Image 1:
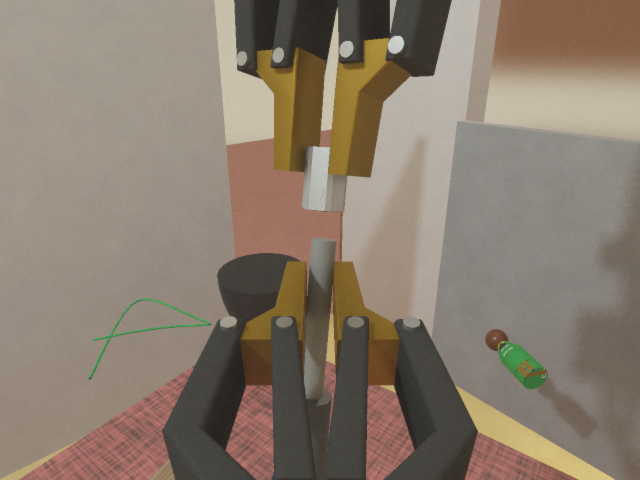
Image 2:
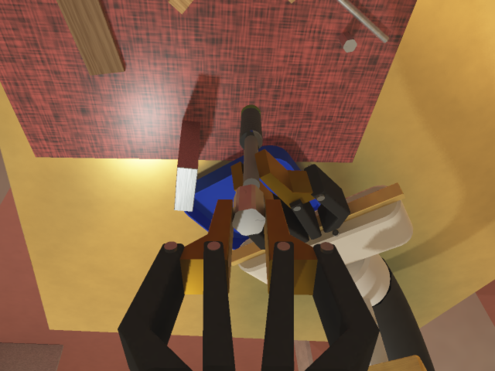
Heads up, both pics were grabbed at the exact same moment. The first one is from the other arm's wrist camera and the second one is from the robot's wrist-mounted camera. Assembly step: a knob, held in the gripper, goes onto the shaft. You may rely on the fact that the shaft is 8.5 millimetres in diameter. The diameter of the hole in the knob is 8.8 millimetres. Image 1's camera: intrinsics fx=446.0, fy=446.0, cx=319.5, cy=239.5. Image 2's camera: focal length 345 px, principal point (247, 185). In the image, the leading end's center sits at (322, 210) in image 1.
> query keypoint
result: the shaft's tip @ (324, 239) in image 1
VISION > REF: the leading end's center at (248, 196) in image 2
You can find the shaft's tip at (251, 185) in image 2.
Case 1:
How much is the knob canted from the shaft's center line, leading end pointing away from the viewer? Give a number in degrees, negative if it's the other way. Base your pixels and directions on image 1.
0
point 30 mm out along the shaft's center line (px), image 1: (331, 150)
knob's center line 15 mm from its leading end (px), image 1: (326, 165)
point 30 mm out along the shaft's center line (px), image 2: (251, 221)
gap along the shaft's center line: 10.0 mm
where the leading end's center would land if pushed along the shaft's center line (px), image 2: (248, 186)
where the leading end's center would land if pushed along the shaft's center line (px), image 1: (320, 239)
